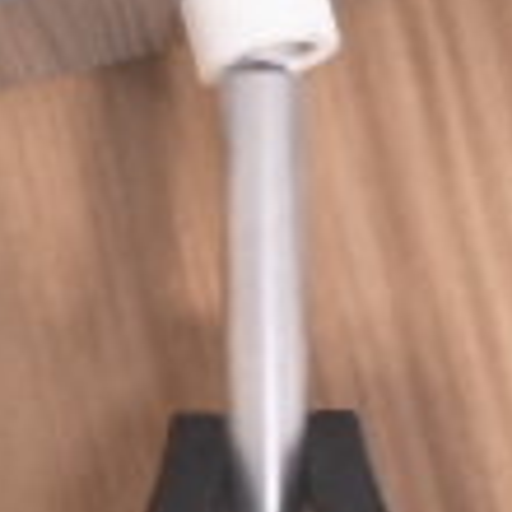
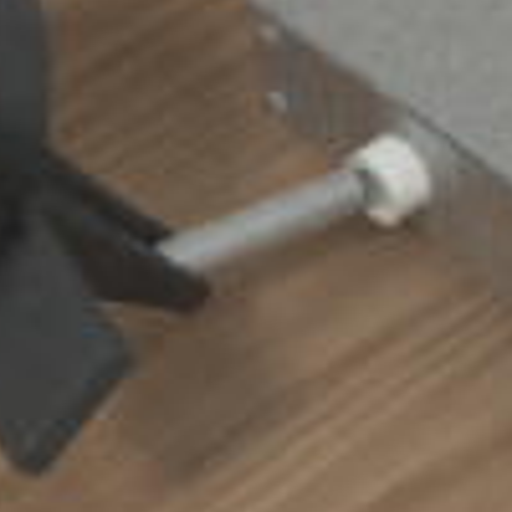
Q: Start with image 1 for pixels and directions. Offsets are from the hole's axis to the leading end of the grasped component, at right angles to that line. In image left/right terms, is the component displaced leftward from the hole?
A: Yes
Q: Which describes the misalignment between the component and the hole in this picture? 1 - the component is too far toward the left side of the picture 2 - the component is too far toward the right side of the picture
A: 1
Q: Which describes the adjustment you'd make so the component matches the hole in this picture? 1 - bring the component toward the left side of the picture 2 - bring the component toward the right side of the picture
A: 2
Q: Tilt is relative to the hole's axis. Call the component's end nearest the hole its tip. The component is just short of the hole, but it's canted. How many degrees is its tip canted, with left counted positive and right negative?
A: -14°
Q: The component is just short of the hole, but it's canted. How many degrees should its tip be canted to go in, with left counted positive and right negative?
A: +14°
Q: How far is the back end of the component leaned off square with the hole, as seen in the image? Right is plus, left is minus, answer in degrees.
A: -14°
